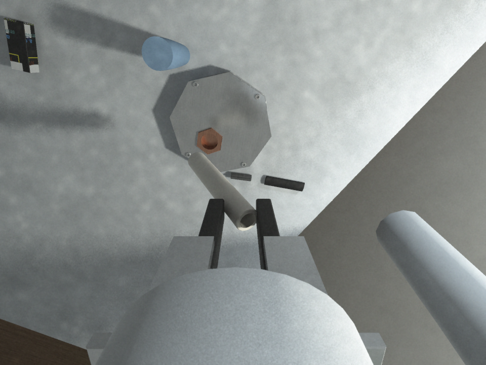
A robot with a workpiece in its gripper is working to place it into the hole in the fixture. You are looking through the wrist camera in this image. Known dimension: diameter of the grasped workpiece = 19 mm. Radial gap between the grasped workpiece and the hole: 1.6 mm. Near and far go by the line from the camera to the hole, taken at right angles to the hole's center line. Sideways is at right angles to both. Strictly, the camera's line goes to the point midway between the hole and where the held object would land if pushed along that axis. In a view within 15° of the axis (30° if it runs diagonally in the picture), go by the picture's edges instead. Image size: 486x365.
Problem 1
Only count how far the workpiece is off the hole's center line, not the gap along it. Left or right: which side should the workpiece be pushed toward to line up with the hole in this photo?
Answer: right
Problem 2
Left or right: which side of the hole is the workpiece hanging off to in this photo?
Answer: left
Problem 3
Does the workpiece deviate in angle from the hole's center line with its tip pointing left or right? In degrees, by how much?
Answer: Left, 29°
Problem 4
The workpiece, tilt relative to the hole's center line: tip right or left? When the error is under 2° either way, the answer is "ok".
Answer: Left
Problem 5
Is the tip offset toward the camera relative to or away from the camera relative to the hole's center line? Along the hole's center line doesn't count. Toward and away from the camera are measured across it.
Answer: Toward
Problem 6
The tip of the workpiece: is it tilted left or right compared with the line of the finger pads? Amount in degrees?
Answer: Left, 29°
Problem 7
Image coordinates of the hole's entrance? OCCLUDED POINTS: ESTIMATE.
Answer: x=209, y=141
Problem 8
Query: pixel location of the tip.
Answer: x=197, y=160
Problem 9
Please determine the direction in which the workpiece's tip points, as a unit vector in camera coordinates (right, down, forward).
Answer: [-0.48, -0.47, 0.74]
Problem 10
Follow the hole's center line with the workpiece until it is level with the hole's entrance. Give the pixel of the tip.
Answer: x=207, y=137
